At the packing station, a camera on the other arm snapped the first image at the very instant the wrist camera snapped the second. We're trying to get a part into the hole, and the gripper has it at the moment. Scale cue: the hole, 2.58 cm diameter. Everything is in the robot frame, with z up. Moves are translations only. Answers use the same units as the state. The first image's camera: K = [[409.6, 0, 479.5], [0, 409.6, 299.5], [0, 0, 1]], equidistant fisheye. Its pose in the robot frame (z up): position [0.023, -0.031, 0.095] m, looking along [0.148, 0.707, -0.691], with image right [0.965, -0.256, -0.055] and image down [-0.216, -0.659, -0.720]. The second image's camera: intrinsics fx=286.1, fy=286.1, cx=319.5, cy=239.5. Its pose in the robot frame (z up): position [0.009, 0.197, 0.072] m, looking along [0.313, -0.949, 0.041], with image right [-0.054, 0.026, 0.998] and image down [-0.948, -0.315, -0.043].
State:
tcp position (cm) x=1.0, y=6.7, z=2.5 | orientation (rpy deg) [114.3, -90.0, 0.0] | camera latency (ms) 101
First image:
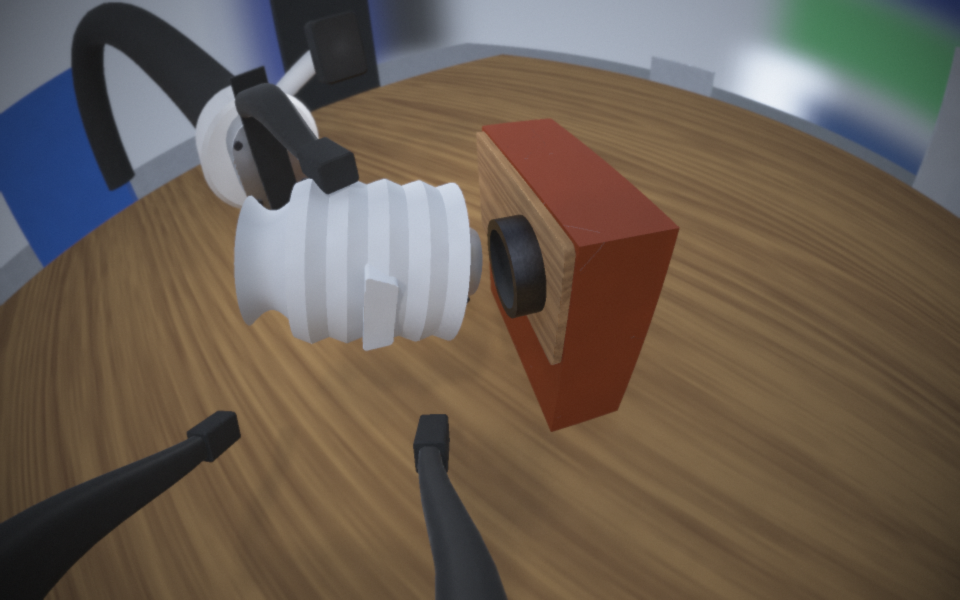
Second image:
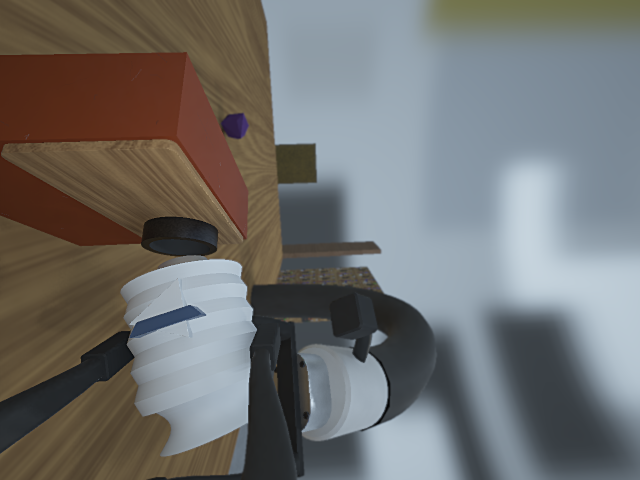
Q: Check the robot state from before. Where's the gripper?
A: x=1.0, y=6.7, z=2.5
